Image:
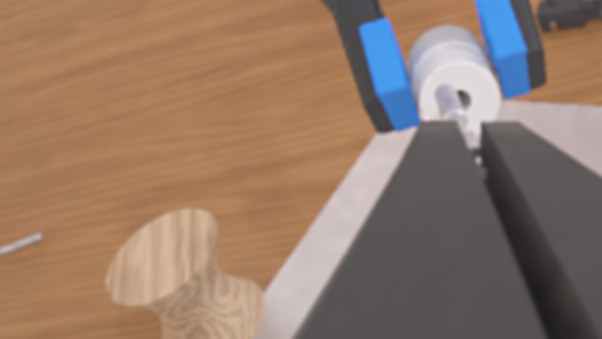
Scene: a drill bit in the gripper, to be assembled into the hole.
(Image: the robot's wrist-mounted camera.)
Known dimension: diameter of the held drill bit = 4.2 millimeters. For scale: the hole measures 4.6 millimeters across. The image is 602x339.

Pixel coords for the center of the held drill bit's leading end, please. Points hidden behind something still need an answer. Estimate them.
(445, 94)
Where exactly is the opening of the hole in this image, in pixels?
(460, 101)
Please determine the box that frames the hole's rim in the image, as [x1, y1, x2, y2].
[448, 89, 471, 112]
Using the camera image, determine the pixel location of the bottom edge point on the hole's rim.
(460, 112)
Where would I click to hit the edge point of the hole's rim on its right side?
(471, 101)
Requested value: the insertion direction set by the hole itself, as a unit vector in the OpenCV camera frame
[0.00, -0.15, 0.99]
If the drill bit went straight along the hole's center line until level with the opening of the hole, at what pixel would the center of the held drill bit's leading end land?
(442, 86)
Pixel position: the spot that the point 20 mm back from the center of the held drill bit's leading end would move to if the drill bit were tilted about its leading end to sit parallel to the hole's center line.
(452, 120)
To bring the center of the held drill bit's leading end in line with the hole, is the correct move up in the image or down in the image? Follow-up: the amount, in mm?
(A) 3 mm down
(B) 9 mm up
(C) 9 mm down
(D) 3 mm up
A
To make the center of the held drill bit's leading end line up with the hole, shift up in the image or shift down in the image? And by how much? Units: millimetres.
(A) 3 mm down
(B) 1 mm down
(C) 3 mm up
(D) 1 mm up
A
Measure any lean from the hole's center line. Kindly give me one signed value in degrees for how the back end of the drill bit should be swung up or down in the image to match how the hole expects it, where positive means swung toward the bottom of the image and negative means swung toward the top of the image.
+2°
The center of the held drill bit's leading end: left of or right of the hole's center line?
left
